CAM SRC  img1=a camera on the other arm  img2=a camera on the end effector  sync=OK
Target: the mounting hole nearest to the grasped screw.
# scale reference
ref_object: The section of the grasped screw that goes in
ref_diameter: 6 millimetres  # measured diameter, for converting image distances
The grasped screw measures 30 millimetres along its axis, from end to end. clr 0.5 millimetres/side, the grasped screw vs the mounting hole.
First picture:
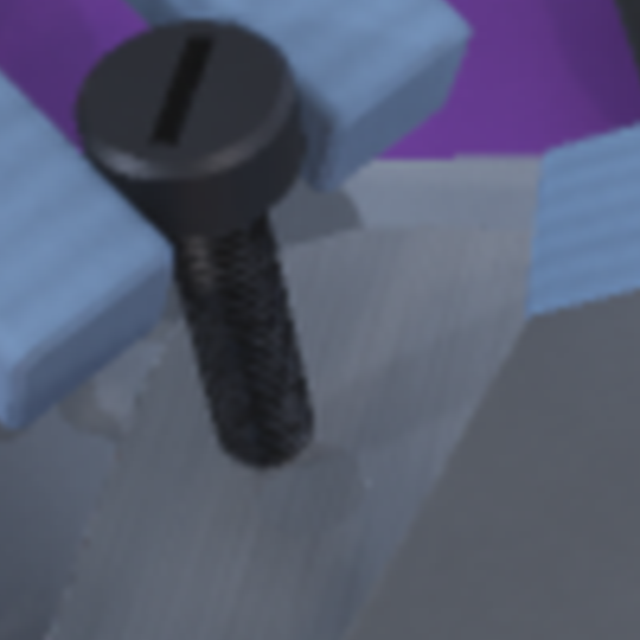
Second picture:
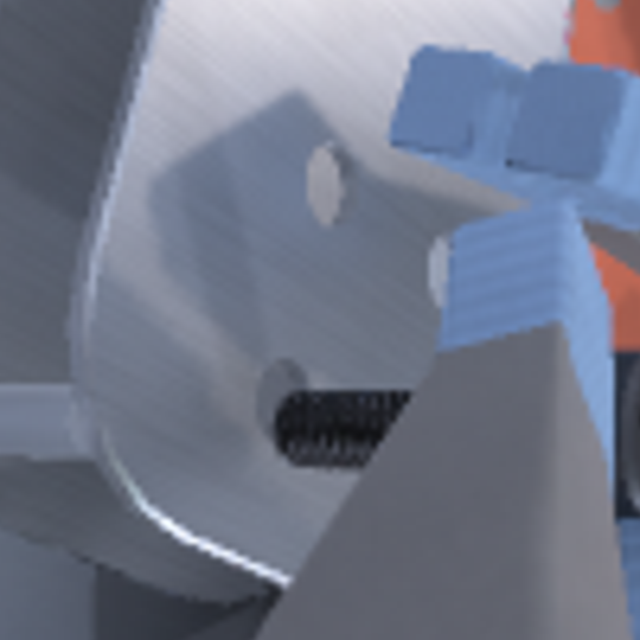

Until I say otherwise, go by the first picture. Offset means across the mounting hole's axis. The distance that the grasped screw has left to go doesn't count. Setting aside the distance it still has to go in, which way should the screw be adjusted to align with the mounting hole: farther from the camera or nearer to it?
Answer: Nearer
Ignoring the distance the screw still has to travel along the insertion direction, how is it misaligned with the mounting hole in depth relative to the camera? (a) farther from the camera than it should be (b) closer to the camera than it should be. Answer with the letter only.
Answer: a
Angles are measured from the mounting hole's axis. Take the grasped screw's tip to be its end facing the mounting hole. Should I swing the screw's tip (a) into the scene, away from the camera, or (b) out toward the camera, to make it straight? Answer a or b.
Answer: b
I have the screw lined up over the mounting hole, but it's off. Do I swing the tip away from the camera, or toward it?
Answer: Toward the camera.
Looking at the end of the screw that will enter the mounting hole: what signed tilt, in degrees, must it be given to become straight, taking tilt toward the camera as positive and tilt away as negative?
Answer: 4.0°
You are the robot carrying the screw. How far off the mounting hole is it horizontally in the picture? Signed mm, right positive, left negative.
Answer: -2 mm
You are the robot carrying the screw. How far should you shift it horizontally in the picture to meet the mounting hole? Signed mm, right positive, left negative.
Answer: +2 mm
